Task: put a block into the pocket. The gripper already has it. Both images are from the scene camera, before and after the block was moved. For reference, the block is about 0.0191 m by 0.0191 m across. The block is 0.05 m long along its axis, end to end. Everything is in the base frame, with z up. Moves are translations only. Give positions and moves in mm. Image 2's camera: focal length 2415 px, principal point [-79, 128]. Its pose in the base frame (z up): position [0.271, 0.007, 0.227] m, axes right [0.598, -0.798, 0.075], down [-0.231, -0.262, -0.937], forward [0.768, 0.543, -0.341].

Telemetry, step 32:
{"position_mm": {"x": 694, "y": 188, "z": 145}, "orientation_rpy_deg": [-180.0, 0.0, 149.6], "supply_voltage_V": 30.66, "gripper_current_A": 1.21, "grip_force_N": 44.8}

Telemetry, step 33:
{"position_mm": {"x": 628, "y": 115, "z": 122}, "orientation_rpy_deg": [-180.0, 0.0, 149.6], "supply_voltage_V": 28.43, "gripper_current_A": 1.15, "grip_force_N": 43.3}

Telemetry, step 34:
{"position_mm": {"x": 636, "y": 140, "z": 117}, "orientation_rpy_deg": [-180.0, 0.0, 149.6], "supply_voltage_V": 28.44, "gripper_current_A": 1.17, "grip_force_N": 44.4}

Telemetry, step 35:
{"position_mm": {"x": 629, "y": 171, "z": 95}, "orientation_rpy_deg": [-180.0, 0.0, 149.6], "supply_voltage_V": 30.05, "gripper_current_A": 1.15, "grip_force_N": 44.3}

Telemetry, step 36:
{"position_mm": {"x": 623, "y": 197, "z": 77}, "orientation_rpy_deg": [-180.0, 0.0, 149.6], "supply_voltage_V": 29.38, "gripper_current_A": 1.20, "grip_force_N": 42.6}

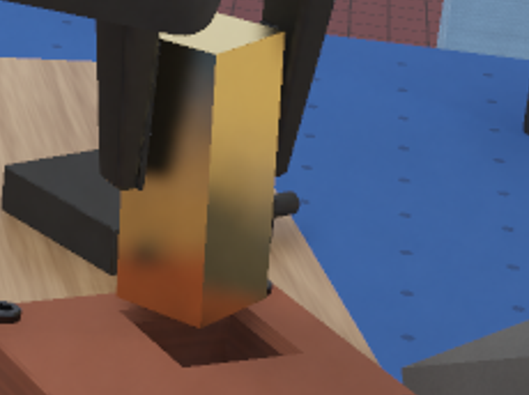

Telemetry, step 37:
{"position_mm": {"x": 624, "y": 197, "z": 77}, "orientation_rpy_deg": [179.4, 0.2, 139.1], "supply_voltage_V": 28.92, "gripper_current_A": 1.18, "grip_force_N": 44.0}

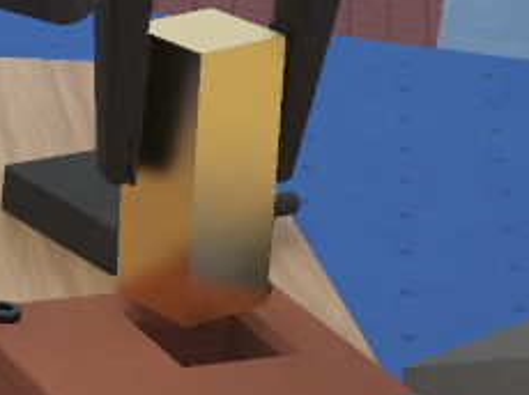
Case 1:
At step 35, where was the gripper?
{"x": 629, "y": 171, "z": 95}

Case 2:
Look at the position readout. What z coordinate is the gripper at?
77

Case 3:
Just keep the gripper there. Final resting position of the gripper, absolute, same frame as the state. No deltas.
{"x": 624, "y": 197, "z": 77}
